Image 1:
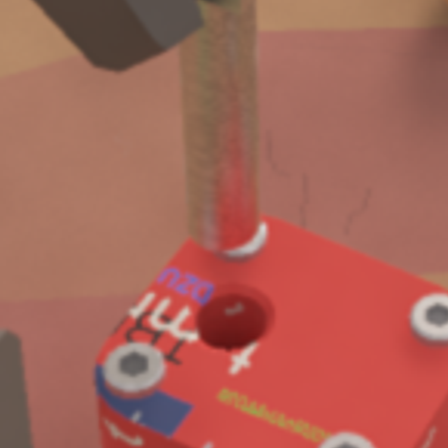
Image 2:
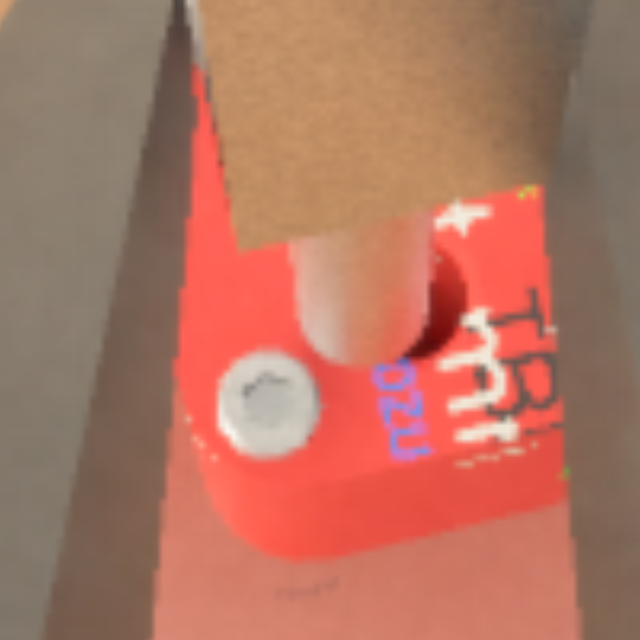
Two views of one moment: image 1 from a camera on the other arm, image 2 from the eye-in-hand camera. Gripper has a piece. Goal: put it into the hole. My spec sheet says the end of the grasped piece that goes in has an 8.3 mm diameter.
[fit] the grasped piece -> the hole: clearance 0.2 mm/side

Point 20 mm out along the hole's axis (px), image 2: (408, 208)
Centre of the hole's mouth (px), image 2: (404, 294)
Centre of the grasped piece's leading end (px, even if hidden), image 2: (362, 303)
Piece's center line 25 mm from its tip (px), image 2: (361, 186)
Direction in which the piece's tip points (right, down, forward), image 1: [-0.14, 0.71, 0.69]
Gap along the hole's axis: 11 mm

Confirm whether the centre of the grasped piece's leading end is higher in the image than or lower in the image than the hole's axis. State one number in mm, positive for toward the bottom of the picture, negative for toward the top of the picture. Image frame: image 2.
3

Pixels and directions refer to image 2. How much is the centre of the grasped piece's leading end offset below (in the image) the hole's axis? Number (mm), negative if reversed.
3
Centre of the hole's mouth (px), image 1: (230, 317)
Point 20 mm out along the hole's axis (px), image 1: (227, 207)
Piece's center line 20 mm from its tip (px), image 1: (220, 110)
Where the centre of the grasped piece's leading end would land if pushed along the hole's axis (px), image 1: (226, 288)
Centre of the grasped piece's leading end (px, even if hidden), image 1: (224, 228)
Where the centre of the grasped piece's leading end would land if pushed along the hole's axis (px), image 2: (362, 346)

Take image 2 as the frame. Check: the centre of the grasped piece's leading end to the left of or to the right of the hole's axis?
Left

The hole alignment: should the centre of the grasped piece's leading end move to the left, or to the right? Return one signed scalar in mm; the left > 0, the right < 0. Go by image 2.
-3

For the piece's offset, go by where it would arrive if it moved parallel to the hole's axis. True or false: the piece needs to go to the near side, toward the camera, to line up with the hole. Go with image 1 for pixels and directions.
True
